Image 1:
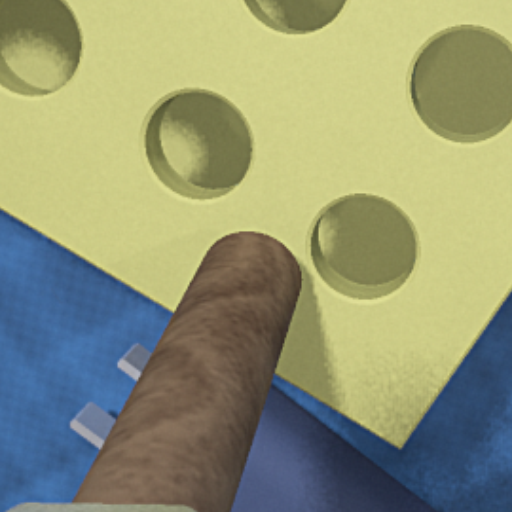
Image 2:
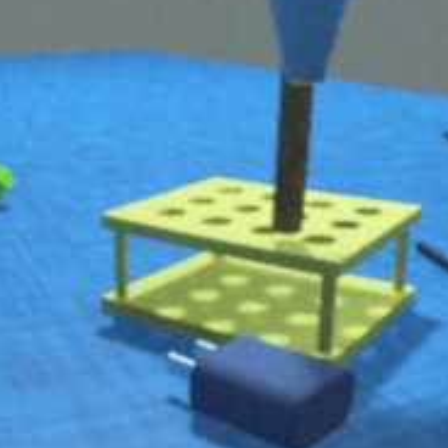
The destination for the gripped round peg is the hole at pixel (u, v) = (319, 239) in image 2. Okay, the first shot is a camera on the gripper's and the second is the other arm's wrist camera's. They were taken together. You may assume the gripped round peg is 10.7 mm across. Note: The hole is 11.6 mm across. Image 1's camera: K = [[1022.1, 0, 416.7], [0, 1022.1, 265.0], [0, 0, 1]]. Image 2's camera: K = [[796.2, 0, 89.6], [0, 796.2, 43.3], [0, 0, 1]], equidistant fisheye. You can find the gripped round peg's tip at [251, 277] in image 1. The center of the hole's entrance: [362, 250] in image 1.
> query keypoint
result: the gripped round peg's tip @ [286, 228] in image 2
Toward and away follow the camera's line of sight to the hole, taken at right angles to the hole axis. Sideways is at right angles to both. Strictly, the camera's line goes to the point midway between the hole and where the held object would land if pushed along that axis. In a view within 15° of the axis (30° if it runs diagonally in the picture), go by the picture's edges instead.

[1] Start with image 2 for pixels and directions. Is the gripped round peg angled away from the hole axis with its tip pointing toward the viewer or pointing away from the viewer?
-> away
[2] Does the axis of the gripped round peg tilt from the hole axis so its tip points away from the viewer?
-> yes
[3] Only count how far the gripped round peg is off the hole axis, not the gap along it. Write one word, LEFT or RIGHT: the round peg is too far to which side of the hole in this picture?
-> LEFT
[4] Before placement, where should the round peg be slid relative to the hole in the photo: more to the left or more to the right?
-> It should be slid more to the right.
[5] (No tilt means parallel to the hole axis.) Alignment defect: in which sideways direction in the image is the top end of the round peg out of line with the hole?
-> Right
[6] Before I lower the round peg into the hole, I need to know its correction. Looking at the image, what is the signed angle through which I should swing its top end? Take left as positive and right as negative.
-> 3°
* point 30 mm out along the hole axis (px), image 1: [314, 354]
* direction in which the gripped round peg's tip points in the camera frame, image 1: [0.04, -0.43, 0.90]
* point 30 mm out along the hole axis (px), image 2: [322, 151]
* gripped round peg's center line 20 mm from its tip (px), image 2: [291, 171]
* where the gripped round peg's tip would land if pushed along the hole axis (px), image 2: [286, 240]
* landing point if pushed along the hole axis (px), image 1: [260, 265]
